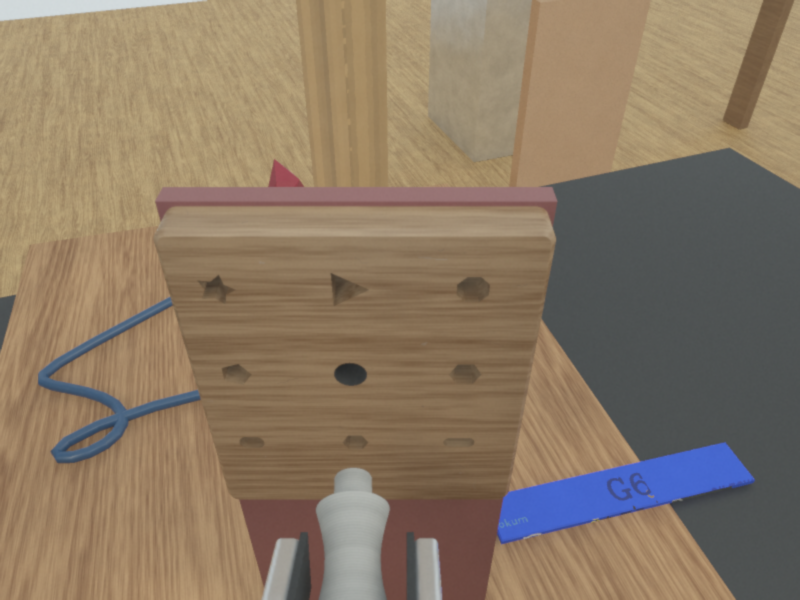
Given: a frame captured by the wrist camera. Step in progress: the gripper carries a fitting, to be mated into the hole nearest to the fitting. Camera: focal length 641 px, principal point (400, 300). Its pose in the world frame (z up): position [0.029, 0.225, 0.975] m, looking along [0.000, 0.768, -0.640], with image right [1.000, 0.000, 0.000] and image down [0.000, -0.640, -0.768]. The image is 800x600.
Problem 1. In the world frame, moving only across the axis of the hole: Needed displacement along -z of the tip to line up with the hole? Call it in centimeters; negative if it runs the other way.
-0.01
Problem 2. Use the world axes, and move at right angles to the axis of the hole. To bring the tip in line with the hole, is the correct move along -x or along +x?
-x
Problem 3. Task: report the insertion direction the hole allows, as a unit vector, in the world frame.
[0.00, 1.00, 0.00]
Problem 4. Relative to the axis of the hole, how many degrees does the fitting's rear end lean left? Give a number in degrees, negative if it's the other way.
-3
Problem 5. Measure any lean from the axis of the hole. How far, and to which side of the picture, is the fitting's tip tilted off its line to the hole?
3° to the left
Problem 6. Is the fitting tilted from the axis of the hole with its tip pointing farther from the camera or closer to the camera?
Closer
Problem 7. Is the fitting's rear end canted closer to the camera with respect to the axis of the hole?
No
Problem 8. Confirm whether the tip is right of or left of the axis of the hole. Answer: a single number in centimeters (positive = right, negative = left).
0.22
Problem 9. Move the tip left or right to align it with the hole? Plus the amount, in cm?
0.22 cm left
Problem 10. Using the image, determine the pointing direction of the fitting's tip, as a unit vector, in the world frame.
[-0.05, 1.00, 0.05]
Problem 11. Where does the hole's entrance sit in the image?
(350, 374)
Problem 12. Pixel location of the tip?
(353, 477)
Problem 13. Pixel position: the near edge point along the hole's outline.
(351, 362)
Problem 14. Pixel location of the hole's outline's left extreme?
(333, 373)
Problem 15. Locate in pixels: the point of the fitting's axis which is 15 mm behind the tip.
(352, 548)
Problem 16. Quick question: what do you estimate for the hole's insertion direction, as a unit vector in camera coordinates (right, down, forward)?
[0.00, -0.64, 0.77]
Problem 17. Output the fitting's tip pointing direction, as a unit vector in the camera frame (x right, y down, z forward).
[-0.05, -0.68, 0.73]
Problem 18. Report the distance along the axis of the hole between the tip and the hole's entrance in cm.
2.89 cm
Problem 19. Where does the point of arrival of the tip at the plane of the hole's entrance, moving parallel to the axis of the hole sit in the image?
(359, 374)
